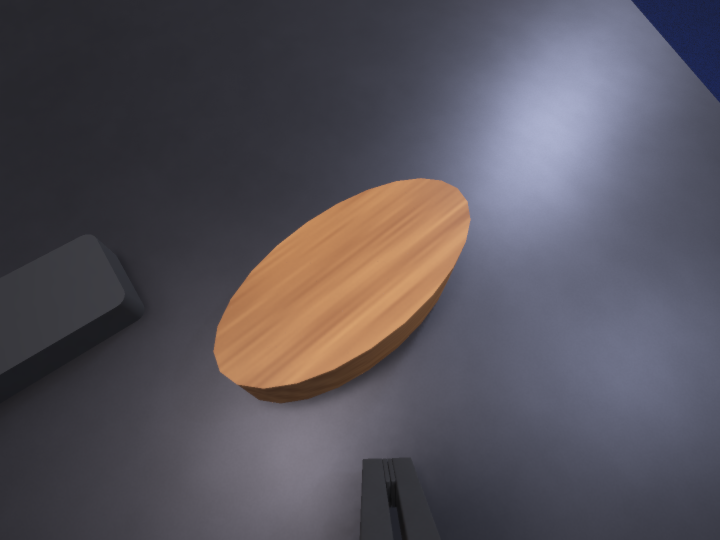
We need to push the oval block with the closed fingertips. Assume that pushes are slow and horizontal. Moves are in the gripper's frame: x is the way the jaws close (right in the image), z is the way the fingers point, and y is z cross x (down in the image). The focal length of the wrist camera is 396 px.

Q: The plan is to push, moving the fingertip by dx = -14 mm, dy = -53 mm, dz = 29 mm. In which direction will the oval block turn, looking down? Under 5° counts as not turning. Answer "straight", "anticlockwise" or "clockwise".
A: clockwise
